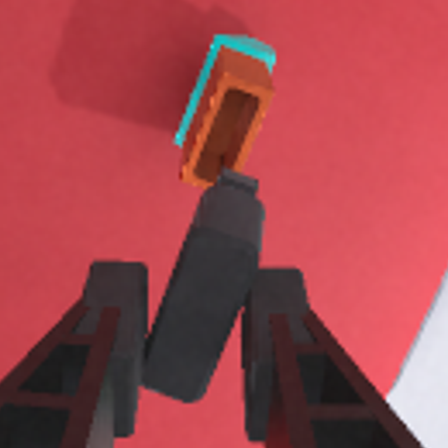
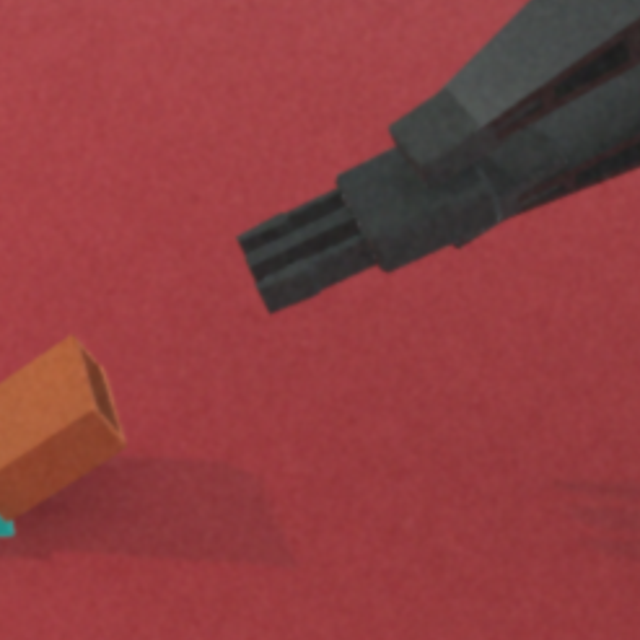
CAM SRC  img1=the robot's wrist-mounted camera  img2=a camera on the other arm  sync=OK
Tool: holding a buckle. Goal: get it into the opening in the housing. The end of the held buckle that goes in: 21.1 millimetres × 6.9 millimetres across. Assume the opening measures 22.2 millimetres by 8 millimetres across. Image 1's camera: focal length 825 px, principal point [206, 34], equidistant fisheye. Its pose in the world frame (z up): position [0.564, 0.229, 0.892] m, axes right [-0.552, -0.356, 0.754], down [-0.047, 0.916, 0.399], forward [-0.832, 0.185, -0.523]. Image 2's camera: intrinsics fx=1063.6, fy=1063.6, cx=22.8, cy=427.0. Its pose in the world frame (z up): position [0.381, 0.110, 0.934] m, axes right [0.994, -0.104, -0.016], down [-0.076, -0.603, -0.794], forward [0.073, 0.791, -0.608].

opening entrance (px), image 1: [226, 137]
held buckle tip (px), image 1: [222, 221]
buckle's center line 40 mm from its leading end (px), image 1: [196, 313]
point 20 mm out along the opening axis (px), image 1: [227, 170]
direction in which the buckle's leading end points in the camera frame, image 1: [0.10, -0.08, 0.99]
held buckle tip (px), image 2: [251, 274]
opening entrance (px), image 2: [99, 388]
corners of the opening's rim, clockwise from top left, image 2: [80, 345], [101, 369], [120, 434], [97, 409]
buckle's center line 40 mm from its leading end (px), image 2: [457, 177]
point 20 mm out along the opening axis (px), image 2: [183, 333]
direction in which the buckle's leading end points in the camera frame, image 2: [-0.87, 0.40, 0.28]
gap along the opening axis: 37 mm
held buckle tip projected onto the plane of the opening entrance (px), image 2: [96, 377]
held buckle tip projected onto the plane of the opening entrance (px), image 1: [220, 153]

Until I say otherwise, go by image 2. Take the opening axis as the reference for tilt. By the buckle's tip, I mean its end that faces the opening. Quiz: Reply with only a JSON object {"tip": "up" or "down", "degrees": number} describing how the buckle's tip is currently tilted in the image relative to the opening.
{"tip": "up", "degrees": 8}

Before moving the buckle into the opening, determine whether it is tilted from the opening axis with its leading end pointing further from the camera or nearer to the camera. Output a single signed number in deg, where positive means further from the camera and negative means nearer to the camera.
-1

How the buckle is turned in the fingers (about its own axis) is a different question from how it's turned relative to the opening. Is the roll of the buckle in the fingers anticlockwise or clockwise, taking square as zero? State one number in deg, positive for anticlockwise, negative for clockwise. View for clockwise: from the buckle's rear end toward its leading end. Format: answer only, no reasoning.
-17

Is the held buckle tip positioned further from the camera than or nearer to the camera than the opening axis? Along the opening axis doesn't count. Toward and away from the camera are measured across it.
further

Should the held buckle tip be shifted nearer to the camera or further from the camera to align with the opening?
nearer

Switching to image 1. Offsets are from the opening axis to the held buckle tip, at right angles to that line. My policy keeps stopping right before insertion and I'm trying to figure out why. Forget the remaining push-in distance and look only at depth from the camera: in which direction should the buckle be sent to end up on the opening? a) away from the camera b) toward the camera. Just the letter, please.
b

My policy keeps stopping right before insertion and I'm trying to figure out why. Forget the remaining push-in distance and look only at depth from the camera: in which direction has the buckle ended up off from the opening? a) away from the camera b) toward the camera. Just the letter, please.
a
